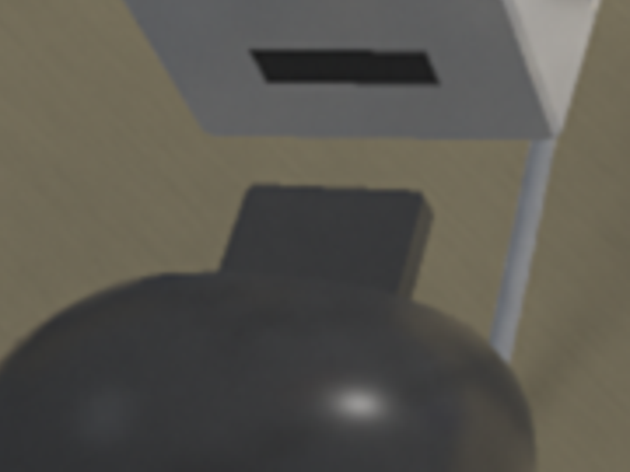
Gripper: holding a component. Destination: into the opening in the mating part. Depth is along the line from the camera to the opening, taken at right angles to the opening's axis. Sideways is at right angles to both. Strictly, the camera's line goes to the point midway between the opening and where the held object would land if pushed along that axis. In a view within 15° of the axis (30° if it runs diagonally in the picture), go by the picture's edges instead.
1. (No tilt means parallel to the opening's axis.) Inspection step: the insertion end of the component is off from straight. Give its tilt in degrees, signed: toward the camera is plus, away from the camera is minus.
8°
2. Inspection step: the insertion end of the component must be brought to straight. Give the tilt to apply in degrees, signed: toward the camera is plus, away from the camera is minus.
-8°
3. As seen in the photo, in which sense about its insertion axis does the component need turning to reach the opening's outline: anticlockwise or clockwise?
anticlockwise
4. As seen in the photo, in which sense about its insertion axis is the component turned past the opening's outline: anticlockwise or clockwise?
clockwise
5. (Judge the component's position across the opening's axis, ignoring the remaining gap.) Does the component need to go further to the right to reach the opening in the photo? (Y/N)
N
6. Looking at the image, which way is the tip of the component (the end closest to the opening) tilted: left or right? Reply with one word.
left
